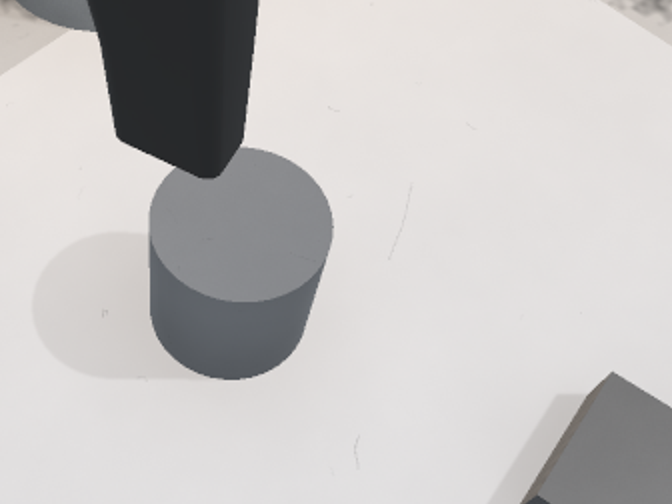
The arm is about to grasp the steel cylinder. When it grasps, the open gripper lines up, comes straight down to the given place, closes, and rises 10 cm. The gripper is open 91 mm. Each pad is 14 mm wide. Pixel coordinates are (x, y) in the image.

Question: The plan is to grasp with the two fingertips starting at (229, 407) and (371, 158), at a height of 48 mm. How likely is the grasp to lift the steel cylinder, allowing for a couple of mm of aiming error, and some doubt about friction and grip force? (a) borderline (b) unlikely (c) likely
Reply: b
